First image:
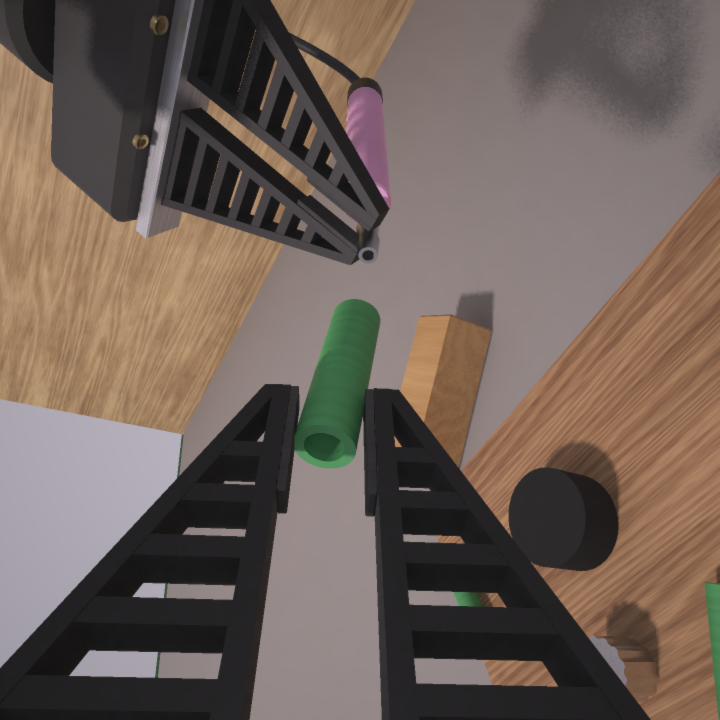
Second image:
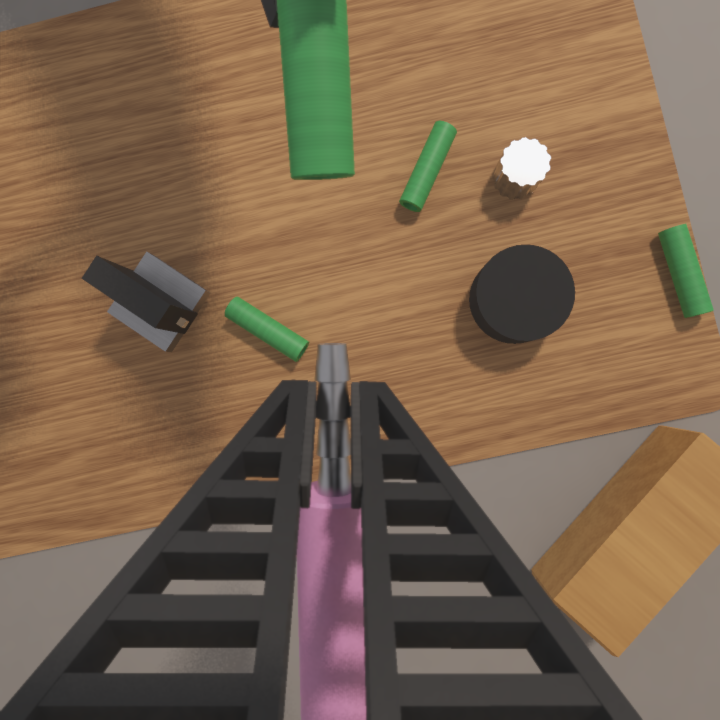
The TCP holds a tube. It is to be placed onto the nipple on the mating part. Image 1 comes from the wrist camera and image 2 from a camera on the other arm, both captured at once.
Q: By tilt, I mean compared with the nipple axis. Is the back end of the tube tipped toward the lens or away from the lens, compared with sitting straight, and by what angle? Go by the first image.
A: Toward the lens, 6°
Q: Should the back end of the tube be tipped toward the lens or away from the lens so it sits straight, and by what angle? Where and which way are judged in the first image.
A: Away from the lens, 6°
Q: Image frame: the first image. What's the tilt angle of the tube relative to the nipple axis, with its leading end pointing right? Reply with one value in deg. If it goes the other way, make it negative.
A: +8
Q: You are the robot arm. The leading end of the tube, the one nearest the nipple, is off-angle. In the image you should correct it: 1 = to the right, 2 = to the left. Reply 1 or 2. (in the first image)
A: 2
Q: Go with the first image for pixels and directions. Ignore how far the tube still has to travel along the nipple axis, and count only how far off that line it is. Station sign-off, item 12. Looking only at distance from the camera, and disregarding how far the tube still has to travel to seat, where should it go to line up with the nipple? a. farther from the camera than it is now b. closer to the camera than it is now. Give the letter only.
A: a
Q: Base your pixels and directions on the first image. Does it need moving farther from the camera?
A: Yes.
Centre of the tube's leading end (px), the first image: (356, 318)
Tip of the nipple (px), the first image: (368, 255)
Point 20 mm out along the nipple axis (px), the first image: (369, 303)
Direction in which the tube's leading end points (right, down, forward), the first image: [0.14, -0.62, 0.77]
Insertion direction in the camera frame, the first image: [0.01, -0.70, 0.71]
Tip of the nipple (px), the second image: (332, 343)
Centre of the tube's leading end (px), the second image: (322, 177)
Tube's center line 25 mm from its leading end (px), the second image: (312, 9)
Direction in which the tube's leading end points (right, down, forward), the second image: [0.05, 0.96, 0.26]
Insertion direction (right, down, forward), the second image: [0.01, 1.00, 0.09]
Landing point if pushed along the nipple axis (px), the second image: (326, 345)
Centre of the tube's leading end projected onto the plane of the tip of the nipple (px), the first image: (357, 247)
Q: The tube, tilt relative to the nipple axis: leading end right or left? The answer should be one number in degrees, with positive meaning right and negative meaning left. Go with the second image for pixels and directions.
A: +3
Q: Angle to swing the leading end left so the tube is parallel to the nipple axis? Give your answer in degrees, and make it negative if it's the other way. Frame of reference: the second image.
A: +3
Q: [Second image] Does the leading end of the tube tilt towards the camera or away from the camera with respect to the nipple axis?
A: Away
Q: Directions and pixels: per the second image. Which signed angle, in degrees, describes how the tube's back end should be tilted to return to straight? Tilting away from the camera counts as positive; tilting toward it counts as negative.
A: +10°
